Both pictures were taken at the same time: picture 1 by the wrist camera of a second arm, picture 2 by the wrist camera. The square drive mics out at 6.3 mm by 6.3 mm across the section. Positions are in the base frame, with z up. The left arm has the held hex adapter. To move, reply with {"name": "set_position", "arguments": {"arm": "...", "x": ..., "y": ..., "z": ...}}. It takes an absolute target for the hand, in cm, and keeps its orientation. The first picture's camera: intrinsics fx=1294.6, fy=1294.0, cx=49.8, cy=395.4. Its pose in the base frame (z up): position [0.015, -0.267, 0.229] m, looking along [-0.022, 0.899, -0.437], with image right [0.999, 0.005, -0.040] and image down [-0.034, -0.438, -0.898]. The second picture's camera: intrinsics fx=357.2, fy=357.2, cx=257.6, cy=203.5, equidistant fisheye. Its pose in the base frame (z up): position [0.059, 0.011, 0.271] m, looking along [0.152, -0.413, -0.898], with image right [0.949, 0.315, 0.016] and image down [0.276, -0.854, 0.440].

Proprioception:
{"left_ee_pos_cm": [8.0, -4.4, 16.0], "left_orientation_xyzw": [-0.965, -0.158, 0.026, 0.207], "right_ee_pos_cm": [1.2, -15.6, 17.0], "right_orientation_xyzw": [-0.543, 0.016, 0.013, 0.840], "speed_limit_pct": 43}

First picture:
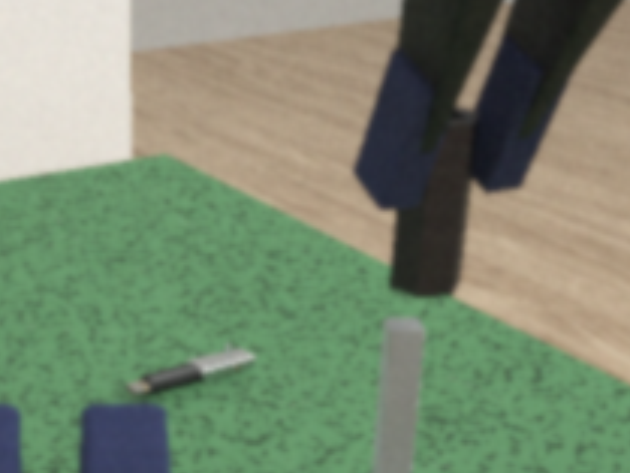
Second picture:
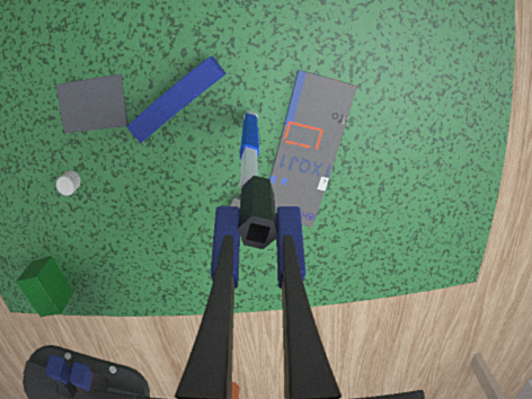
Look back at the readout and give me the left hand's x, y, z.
[8.0, -4.4, 16.0]

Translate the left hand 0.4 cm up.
{"name": "set_position", "arguments": {"arm": "left", "x": 8.0, "y": -4.4, "z": 16.4}}
